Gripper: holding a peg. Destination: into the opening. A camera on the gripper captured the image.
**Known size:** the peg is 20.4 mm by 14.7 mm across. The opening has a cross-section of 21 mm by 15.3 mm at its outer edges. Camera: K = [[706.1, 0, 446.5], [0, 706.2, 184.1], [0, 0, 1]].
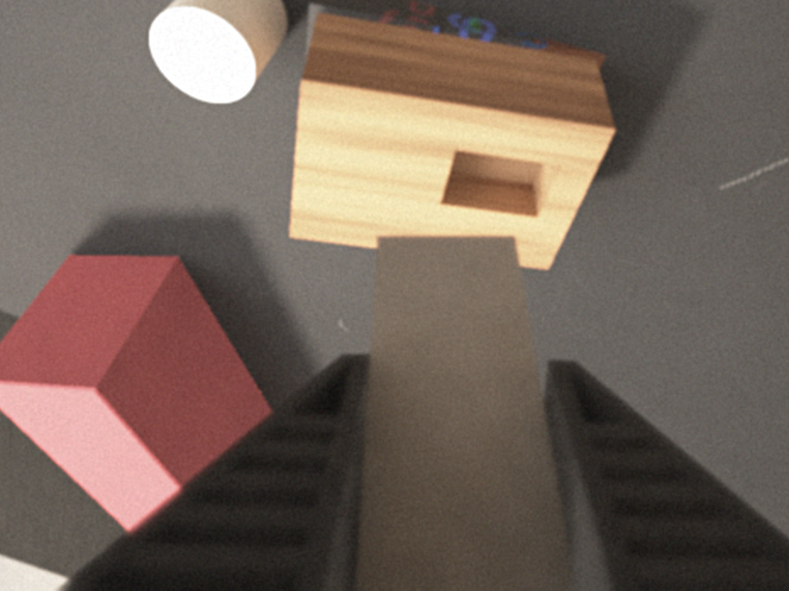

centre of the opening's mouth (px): (498, 185)
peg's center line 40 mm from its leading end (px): (457, 531)
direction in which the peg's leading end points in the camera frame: [-0.04, -0.62, 0.78]
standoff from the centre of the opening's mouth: 32 mm
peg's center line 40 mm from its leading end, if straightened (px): (447, 547)
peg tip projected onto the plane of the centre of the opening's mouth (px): (443, 135)
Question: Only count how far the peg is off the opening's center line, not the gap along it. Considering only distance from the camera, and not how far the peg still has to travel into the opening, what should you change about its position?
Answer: Move it farther from the camera
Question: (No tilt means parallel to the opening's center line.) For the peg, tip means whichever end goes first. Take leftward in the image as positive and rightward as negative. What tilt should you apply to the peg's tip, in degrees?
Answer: -2.1°
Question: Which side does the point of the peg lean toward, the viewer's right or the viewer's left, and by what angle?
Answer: The viewer's left, 2.1°
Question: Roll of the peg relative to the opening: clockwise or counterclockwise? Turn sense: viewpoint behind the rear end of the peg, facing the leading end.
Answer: counterclockwise
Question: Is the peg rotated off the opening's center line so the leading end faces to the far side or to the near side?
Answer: far side
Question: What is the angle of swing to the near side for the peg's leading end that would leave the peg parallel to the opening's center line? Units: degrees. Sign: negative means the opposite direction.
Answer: +6.0
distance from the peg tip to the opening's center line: 17 mm
